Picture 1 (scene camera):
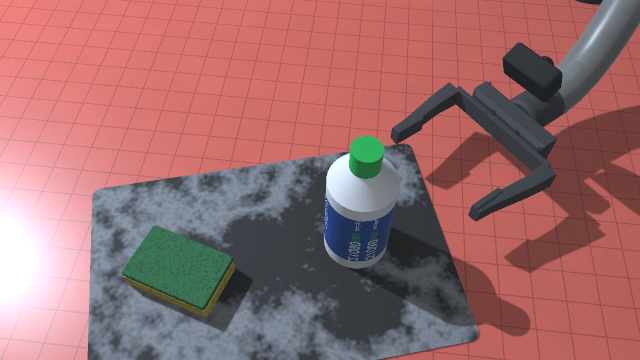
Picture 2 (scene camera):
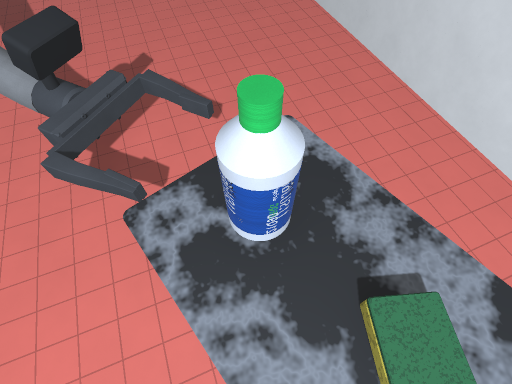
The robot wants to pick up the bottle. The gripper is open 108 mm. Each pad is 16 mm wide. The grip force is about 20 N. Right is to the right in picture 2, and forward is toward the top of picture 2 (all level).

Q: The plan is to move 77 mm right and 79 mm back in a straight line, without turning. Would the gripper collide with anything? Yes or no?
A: Yes
